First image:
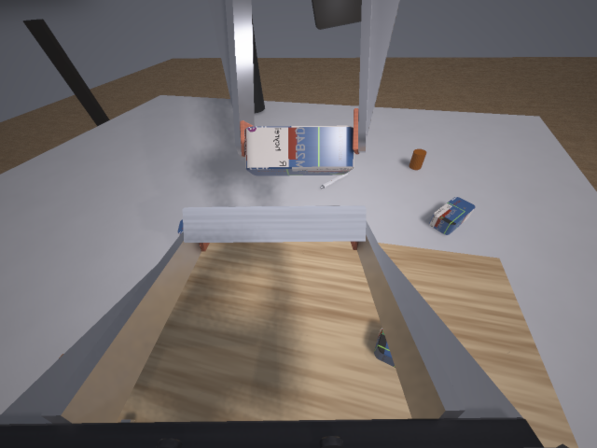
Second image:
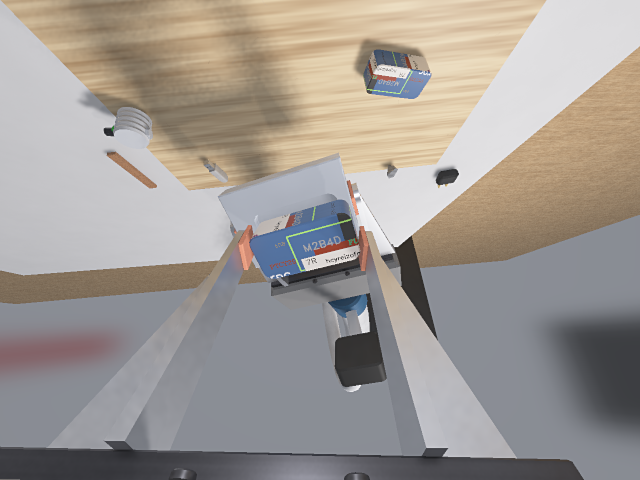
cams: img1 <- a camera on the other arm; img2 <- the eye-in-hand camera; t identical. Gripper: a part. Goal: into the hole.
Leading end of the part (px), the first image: [299, 172]
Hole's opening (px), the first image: [285, 206]
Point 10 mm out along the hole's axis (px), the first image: [285, 188]
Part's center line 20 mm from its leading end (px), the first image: [299, 135]
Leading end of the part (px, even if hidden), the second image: [307, 231]
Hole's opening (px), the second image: [299, 224]
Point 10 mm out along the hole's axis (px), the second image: [298, 231]
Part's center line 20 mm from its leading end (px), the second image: [304, 248]
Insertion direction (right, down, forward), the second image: [0.04, -0.48, 0.88]
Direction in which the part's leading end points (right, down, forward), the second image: [0.04, -0.48, 0.88]
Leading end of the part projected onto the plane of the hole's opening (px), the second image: [310, 218]
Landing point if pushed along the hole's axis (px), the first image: [299, 206]
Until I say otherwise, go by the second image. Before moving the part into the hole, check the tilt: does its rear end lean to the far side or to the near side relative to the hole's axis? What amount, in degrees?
0°
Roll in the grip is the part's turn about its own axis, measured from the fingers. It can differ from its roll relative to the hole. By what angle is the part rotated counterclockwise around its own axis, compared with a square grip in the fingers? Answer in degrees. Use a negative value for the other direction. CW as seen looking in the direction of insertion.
+18
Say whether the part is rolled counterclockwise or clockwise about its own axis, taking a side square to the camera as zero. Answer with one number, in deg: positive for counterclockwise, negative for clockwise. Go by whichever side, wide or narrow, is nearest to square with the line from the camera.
+29
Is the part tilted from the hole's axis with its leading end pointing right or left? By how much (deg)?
0°
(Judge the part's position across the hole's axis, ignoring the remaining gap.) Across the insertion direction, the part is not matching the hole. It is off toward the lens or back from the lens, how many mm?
Toward the lens, 5.8 mm.
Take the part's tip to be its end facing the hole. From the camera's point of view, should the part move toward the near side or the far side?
Toward the far side.
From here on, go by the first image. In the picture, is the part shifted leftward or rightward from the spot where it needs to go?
It's shifted rightward.
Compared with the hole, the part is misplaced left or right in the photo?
Right
